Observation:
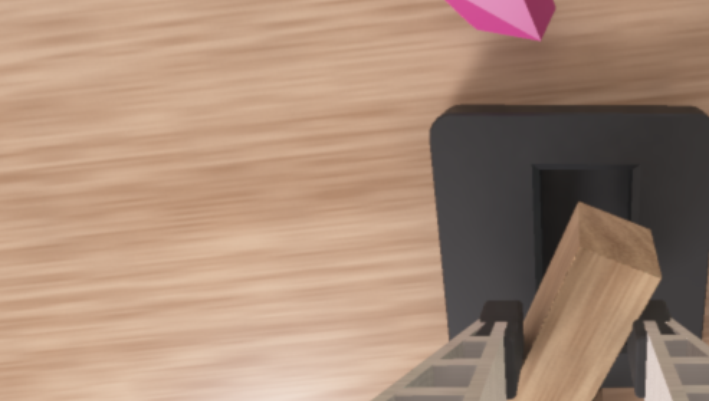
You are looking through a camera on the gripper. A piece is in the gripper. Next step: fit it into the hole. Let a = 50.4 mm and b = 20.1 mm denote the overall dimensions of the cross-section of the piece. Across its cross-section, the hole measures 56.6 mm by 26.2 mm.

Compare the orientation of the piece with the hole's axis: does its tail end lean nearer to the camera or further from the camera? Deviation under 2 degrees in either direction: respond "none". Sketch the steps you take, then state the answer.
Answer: Leading end at [576, 293]
20 mm back along its center line: [576, 336]
If it were straight, that would be at [576, 328]
The difference has a component of 7.7 px further from the camera
At about 3.59 px/mm, that's 7.7 / 3.59 = 2.1 mm
Its tail end leans asin(2.1 / 20) = 6° that way, so its leading end points nearer to the camera
Answer: Further
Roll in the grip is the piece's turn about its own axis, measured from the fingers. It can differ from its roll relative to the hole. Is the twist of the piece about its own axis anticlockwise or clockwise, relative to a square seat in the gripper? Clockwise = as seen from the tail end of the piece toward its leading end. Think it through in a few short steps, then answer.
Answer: Across its leading end, its midline runs from [542, 281] to [609, 305]
Square in the fingers, that would run from [539, 293] to [613, 293]
So it's rolled about 23° clockwise
Answer: Clockwise
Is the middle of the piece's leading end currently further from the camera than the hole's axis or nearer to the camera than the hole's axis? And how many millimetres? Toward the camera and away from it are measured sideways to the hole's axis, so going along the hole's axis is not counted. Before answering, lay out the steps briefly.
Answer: Leading end at [576, 293], hole at [585, 265]
Gap along the axis ≈ 16.2 mm
Pushed straight in, it lands at [576, 269]
Its miss has a component of 4.6 px further from the camera
Scale that way ≈ 3.1 px/mm
Offset = 4.6 / 3.1 = 1.5 mm
Answer: 1.5 mm further
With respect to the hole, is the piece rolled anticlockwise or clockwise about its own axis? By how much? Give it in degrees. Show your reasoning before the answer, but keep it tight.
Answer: Across its leading end, its midline runs from [542, 281] to [609, 305]
Matched to the hole, that would run from [539, 293] to [613, 293]
So it's rolled about 23° clockwise
Answer: 23 degrees clockwise
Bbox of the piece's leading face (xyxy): [510, 201, 650, 371]
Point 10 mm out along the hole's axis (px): [586, 278]
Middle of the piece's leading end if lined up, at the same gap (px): [586, 288]
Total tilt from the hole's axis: 6 degrees
